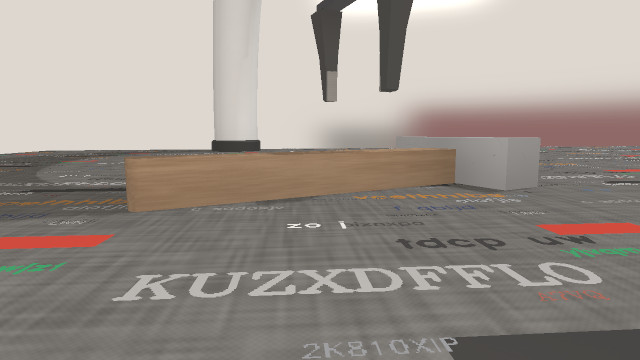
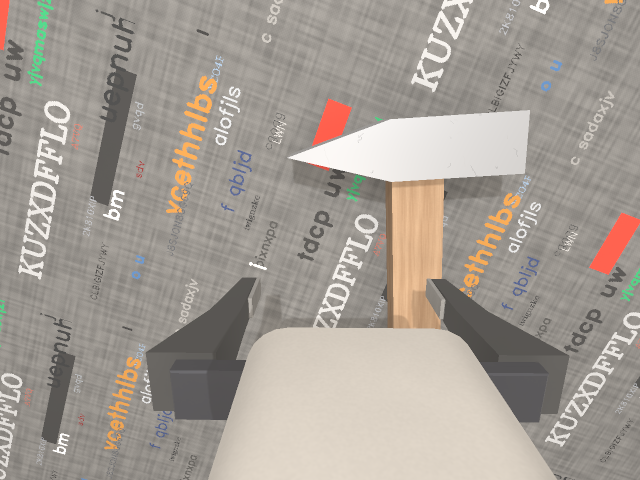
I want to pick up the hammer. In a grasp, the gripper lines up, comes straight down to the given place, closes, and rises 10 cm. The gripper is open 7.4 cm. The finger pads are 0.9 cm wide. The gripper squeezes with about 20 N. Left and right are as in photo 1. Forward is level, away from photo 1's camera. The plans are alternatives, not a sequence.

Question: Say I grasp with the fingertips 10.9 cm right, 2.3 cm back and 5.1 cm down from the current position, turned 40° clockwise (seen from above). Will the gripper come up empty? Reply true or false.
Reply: true

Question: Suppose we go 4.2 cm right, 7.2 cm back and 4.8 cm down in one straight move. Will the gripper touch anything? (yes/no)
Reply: yes

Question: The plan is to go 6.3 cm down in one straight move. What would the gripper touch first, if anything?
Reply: The hammer

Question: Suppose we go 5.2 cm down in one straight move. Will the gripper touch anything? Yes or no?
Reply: Yes
